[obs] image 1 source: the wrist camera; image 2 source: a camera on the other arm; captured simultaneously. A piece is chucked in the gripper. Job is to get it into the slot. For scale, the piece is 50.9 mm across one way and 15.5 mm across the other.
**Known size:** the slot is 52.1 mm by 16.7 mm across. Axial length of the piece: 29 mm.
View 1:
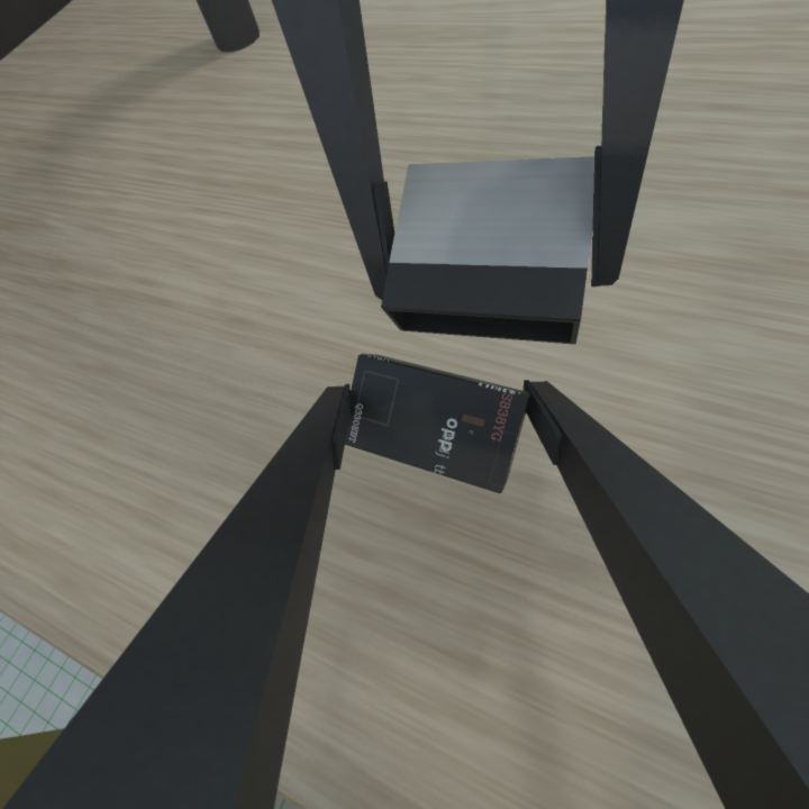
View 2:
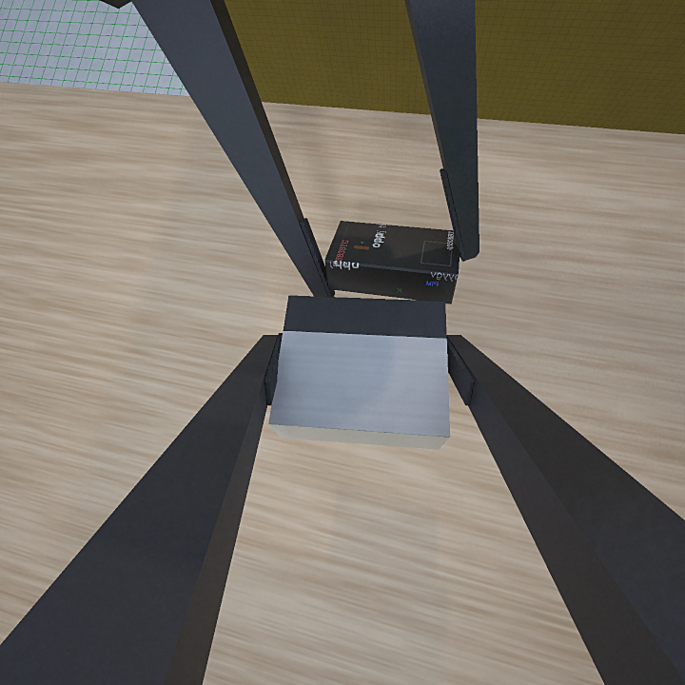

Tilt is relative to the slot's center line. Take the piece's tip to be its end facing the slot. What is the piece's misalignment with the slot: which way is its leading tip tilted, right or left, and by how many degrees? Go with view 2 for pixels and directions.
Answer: Left, 8 degrees

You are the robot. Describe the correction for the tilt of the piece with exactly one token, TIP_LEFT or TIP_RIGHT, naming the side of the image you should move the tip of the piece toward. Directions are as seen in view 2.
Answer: TIP_RIGHT

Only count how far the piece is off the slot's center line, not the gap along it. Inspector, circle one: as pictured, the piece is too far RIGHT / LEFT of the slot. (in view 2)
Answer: Right

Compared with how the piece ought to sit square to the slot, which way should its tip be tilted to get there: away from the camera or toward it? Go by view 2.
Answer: Away from the camera

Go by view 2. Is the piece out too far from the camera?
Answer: Yes

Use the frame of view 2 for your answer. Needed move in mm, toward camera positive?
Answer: 2 mm

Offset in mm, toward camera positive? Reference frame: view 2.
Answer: -2 mm
